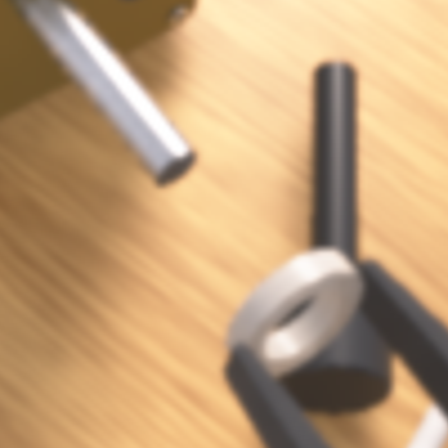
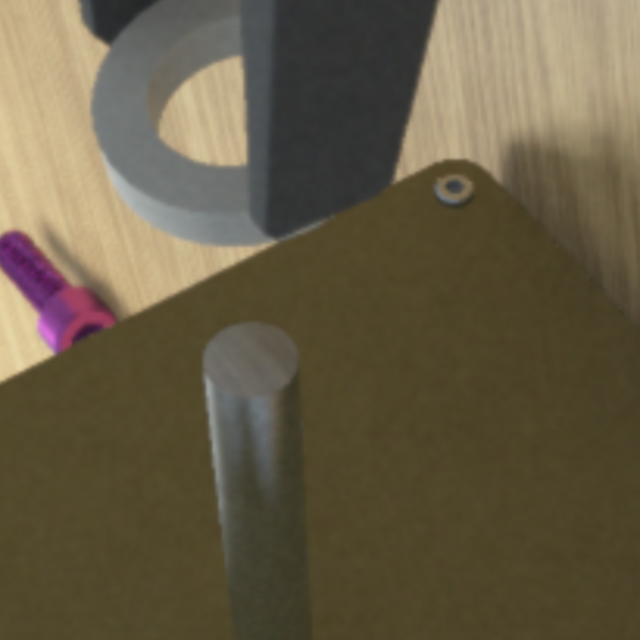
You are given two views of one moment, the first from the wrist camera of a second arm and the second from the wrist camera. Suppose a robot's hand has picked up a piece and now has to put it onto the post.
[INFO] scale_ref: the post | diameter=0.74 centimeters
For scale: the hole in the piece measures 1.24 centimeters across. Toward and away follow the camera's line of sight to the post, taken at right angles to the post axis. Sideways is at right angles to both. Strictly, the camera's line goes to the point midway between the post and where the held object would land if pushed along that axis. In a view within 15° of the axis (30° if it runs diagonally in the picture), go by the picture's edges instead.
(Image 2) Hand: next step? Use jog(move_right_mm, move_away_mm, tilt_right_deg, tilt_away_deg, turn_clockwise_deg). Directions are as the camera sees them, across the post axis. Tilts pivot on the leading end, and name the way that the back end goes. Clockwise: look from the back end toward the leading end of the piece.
jog(-1.1, -0.8, 6, 6, 0)
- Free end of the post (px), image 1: (177, 169)
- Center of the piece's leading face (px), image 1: (284, 304)
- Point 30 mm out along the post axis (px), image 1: (308, 329)
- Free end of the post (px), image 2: (250, 359)
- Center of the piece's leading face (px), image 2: (248, 126)
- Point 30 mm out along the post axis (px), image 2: (228, 82)
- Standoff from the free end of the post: 24.9 mm
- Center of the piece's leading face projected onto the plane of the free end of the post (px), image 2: (264, 350)
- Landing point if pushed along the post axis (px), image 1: (177, 173)
